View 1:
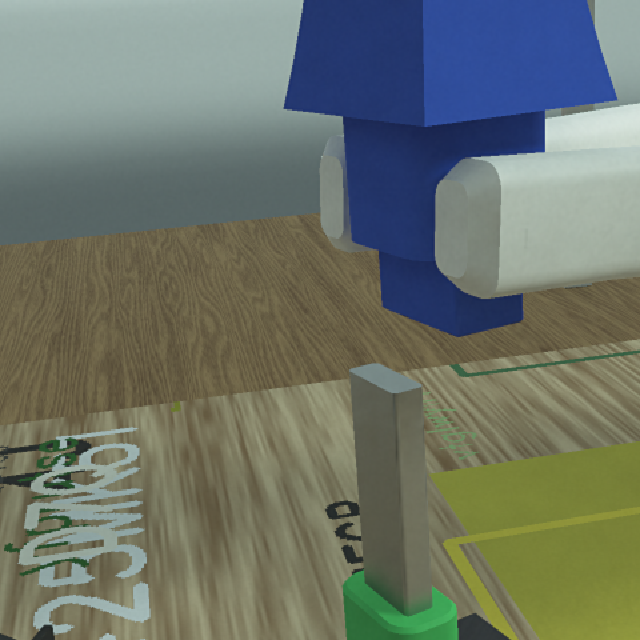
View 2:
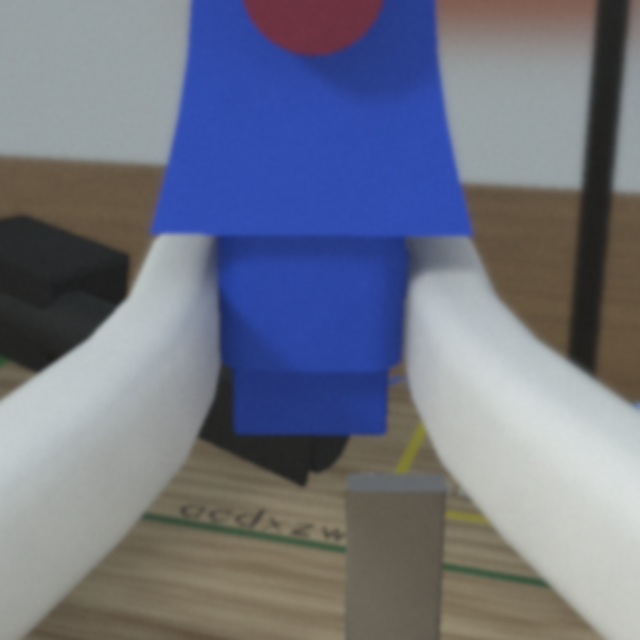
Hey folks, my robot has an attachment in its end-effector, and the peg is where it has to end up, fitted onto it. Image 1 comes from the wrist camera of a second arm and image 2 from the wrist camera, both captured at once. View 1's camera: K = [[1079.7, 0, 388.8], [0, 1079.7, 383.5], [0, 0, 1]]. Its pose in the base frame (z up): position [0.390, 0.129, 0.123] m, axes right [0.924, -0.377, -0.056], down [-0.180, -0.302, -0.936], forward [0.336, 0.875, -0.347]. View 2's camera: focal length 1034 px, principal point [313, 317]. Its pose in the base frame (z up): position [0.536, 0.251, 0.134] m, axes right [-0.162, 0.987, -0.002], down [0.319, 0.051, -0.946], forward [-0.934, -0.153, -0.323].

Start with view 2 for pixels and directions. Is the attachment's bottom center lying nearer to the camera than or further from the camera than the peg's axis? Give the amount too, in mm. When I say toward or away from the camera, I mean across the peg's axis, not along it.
nearer, 3.8 mm
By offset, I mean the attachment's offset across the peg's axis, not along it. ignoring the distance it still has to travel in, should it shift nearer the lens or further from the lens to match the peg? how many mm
further from the lens, 3.8 mm
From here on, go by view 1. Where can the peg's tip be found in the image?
[384, 377]
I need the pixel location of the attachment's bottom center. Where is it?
[450, 314]
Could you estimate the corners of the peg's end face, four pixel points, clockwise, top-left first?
[347, 369], [376, 362], [424, 385], [393, 394]
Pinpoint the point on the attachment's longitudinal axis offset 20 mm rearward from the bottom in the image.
[442, 132]
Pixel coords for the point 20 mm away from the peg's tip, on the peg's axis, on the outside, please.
[374, 212]
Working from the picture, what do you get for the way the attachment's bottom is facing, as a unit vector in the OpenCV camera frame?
[0.06, 0.94, 0.34]
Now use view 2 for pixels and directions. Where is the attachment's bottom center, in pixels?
[310, 418]
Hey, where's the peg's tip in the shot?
[396, 482]
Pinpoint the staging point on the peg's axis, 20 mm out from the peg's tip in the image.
[400, 312]
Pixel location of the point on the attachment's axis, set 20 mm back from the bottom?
[311, 234]
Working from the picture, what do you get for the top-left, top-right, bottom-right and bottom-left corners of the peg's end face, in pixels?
[346, 473], [442, 473], [447, 491], [347, 491]
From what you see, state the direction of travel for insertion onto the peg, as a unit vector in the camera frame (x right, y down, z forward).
[0.00, 0.95, 0.32]
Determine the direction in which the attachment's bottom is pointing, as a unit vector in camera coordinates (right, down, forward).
[-0.01, 0.95, 0.32]
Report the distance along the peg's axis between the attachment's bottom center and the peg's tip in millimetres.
9.4 mm
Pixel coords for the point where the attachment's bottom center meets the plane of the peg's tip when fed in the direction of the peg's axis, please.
[310, 496]
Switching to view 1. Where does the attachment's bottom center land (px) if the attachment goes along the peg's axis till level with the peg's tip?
[453, 393]
